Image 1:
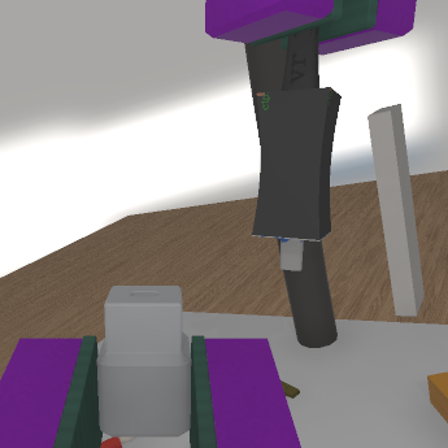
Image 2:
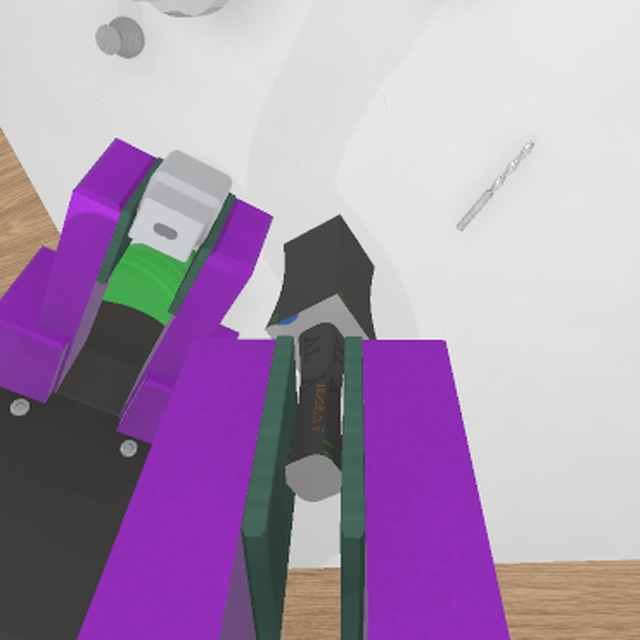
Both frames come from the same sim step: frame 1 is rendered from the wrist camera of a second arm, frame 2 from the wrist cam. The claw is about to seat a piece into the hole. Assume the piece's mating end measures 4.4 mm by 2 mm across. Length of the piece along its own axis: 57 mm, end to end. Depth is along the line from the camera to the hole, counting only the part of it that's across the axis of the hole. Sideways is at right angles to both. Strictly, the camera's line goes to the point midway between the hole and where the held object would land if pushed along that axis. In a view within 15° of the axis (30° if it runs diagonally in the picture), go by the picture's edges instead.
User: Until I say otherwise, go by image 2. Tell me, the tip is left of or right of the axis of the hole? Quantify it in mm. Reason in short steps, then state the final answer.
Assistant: Tip at [330, 237], hole at [165, 231]
Gap along the axis ≈ 0.2 mm
Pushed straight in, it lands at [330, 237]
Its miss has a component of 158.5 px right
Scale that way ≈ 5.15 px/mm
Offset = 158.5 / 5.15 = 30.8 mm
Final answer: 30.8 mm right

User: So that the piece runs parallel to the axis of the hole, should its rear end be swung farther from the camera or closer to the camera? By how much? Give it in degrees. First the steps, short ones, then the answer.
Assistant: If it were straight, the piece would be seen about 29° from end-on
It's seen about 28° from end-on
Its rear end leans 29 - 28 = 1° closer to the camera, so its tip points farther from the camera
Final answer: 1° farther

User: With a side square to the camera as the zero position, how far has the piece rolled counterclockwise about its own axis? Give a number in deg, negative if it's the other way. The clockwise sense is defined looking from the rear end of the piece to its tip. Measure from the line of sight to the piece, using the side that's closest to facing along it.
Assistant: +35

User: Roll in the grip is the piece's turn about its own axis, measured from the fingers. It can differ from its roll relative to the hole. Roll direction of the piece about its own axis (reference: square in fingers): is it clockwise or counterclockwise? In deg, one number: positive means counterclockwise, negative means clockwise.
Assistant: +31

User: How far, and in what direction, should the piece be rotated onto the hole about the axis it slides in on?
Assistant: 29 degrees counterclockwise

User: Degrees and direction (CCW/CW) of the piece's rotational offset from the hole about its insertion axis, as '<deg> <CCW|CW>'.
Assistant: 29 CW

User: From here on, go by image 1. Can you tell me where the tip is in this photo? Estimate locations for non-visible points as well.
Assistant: [290, 269]

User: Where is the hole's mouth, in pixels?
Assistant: [144, 293]

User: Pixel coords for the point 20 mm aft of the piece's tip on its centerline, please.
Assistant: [296, 168]

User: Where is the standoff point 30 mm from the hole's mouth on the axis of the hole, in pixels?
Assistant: [142, 105]

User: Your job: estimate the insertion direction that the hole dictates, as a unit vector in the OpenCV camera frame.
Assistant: [0.00, 0.97, 0.24]

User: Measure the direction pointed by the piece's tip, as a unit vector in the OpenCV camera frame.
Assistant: [0.01, 0.98, 0.22]

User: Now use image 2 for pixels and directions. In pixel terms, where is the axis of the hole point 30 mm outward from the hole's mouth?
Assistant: [108, 325]

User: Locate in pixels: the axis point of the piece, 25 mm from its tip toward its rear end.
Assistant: [326, 310]

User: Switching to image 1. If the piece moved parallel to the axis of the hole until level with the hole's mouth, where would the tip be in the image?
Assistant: [290, 270]

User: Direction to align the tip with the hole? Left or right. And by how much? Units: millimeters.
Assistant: 26.4 mm left

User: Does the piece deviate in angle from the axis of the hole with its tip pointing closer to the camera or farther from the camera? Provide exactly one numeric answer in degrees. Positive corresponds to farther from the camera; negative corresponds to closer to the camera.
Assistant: -1
